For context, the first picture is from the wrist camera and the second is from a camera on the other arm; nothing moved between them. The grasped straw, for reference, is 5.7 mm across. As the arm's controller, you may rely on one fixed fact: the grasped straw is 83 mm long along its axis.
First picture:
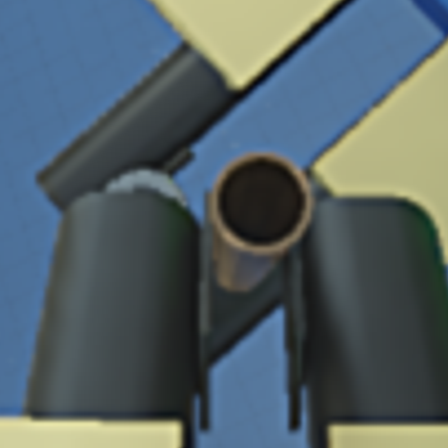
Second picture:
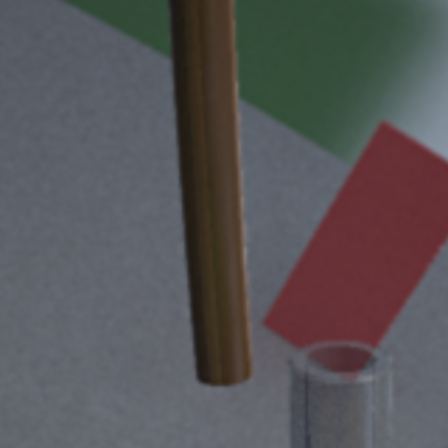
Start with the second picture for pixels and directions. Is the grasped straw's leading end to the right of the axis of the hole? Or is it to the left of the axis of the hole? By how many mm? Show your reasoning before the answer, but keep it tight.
Tip at (224, 374), hole at (341, 358)
Gap along the axis ≈ 0.2 mm
Pushed straight in, it lands at (224, 376)
Its miss has a component of 117.0 px left
Scale that way ≈ 9.83 px/mm
Offset = 117.0 / 9.83 = 11.9 mm
Answer: 11.9 mm left
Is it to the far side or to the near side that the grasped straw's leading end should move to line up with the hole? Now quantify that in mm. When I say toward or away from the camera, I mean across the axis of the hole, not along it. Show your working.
Tip at (224, 374), hole at (341, 358)
Gap along the axis ≈ 0.2 mm
Pushed straight in, it lands at (224, 376)
Its miss has a component of 15.2 px to the near side
Scale that way ≈ 3.88 px/mm
Offset = 15.2 / 3.88 = 3.9 mm
Answer: 3.9 mm to the far side
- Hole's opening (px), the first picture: (143, 216)
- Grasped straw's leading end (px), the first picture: (239, 267)
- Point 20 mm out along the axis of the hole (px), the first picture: (129, 198)
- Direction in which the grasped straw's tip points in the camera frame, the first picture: [-0.03, 0.18, 0.98]
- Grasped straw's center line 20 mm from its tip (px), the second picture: (210, 176)
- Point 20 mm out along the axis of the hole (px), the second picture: (342, 168)
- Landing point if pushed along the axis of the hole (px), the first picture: (239, 267)
